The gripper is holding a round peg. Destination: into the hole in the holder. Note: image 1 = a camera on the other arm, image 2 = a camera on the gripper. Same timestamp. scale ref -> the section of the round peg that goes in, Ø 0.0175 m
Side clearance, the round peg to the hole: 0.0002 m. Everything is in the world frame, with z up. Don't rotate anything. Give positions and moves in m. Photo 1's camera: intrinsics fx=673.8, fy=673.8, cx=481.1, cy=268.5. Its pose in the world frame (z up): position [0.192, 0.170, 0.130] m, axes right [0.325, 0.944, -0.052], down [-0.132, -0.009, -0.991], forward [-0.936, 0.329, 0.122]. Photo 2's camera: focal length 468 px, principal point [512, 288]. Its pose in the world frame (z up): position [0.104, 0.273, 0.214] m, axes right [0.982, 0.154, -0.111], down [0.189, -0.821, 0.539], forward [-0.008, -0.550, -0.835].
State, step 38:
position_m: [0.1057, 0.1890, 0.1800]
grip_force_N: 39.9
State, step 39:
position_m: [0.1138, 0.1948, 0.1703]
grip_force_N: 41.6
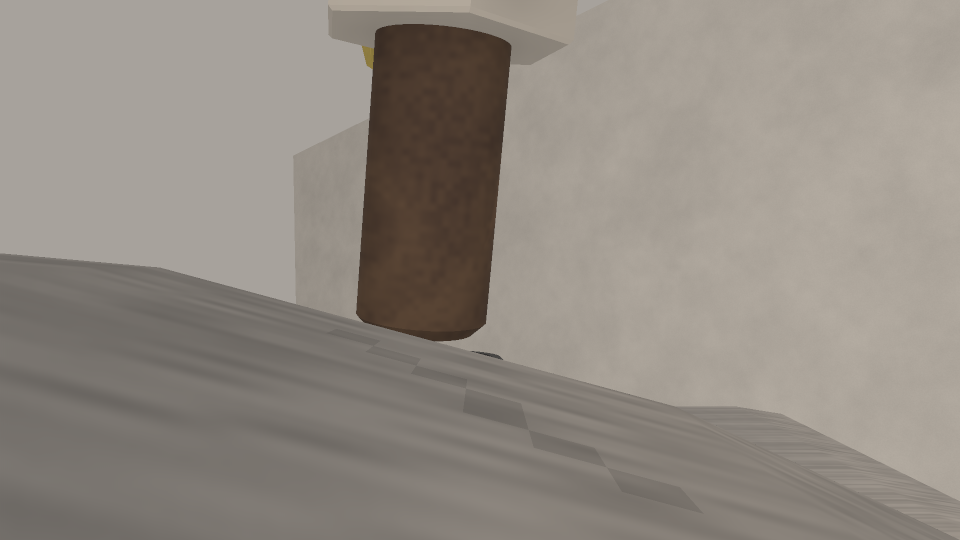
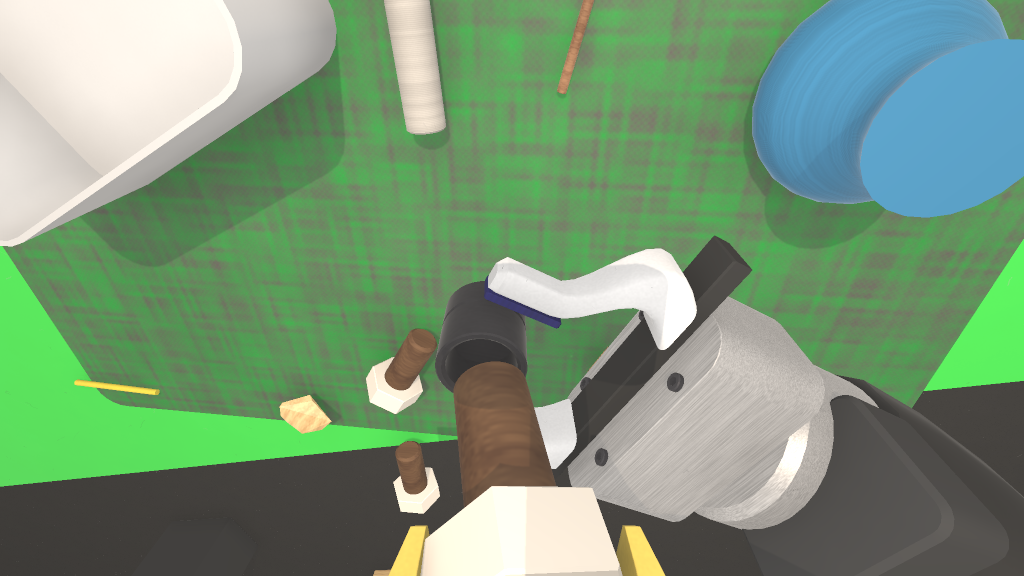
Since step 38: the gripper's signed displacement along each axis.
[0.0081, 0.0058, -0.0097]

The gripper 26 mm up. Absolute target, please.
[0.1138, 0.1948, 0.1963]
